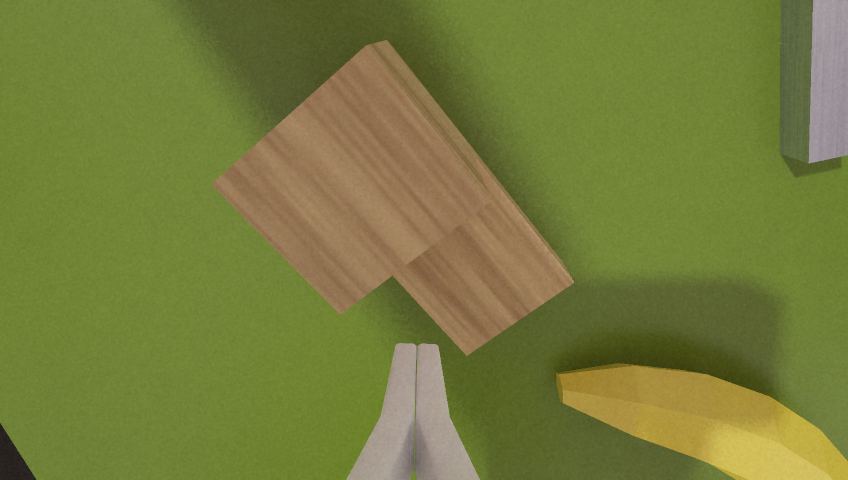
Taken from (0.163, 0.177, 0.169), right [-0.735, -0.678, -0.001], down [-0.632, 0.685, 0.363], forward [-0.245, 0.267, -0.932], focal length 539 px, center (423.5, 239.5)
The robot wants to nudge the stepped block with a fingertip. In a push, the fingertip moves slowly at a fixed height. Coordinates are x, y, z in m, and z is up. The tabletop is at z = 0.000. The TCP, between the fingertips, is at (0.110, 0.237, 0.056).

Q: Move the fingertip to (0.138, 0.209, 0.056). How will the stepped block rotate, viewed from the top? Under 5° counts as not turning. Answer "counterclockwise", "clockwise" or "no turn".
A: no turn
